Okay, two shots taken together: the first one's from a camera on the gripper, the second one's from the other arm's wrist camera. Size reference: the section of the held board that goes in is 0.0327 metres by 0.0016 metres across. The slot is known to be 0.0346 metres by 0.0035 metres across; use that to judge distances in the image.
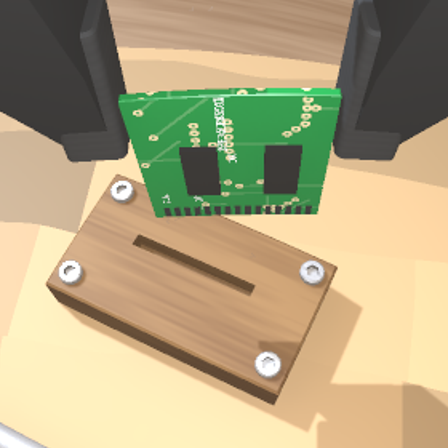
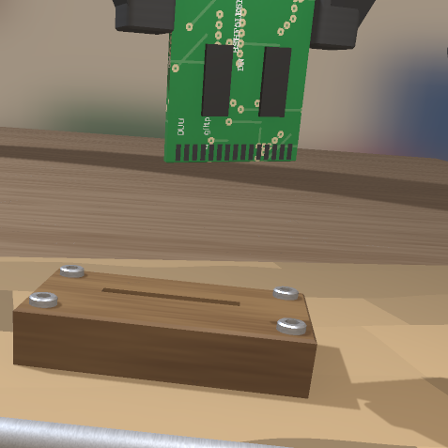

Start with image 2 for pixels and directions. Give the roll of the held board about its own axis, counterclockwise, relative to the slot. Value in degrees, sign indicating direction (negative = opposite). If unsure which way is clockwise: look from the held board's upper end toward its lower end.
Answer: 26
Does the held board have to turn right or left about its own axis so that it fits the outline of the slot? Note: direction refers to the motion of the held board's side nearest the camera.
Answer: Left
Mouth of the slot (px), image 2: (170,296)
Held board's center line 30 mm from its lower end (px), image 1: (230,121)
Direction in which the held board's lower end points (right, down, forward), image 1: [0.04, 0.25, 0.97]
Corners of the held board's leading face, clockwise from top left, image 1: (156,211), (316,208), (317,214), (156,217)
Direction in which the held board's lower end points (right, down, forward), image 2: [-0.04, 0.91, 0.42]
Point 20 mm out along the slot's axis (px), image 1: (187,226)
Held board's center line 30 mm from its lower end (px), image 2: (243,16)
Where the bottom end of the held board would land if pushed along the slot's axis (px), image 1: (234,278)
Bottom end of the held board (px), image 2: (231,161)
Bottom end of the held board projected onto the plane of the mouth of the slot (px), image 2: (216,300)
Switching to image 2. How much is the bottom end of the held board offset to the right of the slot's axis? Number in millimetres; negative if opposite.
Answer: 11.6
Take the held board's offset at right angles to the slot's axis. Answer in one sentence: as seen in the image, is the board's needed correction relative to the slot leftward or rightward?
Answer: Its needed correction is leftward.
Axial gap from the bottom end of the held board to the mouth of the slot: 33.6 mm
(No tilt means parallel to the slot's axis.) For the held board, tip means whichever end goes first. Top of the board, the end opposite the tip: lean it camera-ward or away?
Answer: Away
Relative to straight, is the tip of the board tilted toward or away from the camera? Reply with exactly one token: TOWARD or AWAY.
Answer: AWAY
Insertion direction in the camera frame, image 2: [-0.07, 0.93, 0.37]
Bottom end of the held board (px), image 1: (236,212)
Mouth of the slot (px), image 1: (192,264)
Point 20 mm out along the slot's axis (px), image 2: (177,216)
